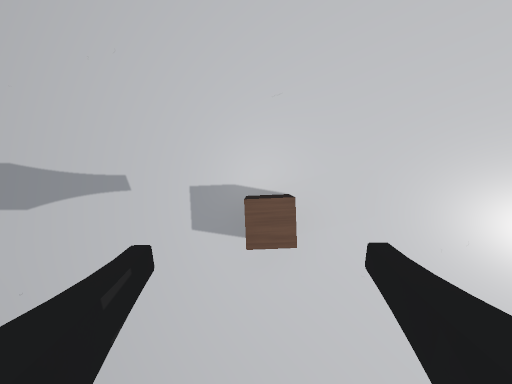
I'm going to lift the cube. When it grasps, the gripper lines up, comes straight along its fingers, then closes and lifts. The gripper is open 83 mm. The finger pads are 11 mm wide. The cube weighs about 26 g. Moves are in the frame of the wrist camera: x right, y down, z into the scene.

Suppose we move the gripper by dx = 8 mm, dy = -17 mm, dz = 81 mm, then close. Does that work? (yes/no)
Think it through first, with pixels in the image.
Open fingertips: (210, 203) and (329, 202)
Their height above the table: 31 mm
Way in: clear.
The fingers overlap it by 6 mm from their tips.
Width at the pads: 35 mm
Once gripped, the pads press on it head-on.
Weight: about 26 g
Center of mass: (269, 219)
The pads can hold that.
Answer: yes

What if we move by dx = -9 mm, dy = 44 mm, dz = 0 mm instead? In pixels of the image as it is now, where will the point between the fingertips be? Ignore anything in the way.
(234, 367)

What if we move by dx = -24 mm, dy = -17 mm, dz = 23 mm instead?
(208, 208)

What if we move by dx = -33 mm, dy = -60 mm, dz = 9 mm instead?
(181, 109)

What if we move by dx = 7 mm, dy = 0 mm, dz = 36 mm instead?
(271, 238)
